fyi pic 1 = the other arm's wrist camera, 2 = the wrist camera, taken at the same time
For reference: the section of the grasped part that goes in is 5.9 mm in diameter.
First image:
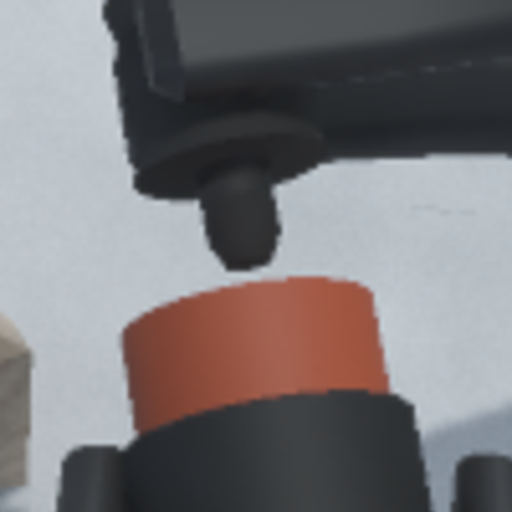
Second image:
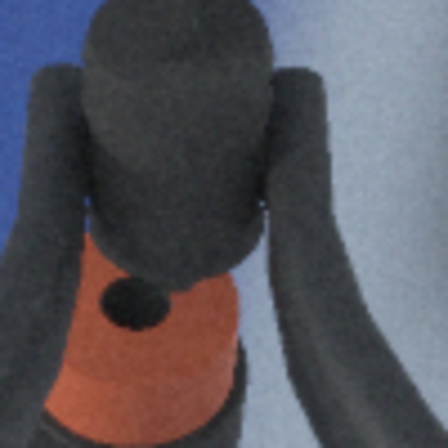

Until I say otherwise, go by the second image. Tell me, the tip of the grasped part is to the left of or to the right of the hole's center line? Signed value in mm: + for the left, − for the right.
-3
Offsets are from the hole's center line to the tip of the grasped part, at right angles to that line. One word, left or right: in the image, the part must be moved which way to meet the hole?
left
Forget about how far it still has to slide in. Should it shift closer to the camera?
No
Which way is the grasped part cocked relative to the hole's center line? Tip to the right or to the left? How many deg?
3° right
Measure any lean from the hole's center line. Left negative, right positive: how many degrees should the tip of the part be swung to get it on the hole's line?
-3°
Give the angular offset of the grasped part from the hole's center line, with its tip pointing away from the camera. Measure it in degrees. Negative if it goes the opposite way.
-1
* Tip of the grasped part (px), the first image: (249, 264)
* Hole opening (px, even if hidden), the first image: (246, 319)
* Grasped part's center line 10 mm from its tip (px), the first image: (226, 142)
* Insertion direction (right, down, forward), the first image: [0.17, 0.97, -0.18]
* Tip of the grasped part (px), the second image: (175, 278)
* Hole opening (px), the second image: (135, 302)
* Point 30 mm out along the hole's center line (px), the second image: (150, 62)
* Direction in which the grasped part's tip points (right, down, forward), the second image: [-0.01, 0.73, 0.68]
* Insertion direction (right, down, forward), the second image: [-0.06, 0.72, 0.70]
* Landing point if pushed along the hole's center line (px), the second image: (172, 317)
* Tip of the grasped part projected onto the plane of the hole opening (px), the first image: (260, 329)
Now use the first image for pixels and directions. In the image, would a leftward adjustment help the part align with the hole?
Yes
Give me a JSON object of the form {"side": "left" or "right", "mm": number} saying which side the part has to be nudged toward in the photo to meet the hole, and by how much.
{"side": "left", "mm": 1}
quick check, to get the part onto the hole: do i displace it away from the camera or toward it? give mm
toward the camera, 4 mm
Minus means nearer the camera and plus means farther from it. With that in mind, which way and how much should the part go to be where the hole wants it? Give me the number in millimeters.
-4 mm
